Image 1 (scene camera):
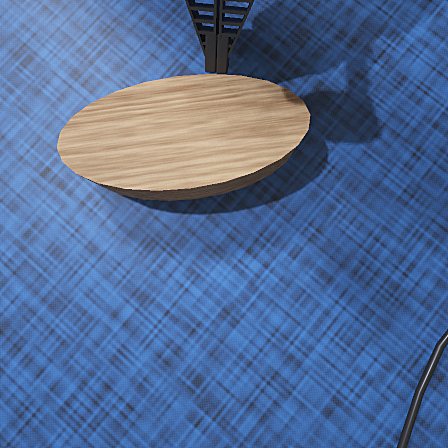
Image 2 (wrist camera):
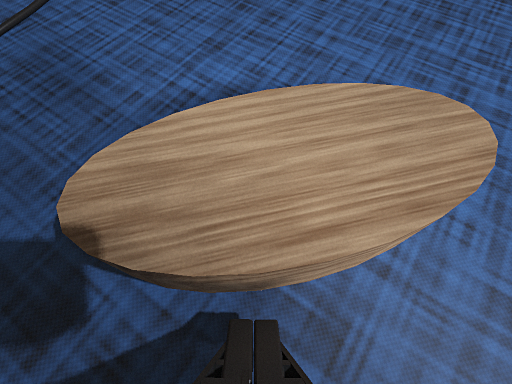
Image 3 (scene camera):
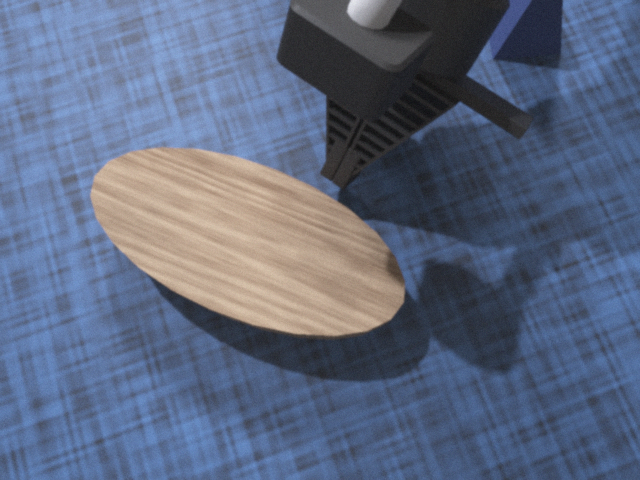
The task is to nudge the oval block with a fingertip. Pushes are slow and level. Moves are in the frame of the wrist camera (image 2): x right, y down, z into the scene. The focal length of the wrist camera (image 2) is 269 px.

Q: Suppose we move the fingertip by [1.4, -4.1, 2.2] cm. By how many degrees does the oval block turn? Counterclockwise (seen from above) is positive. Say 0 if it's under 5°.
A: 0

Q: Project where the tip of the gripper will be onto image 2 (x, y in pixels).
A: [285, 218]
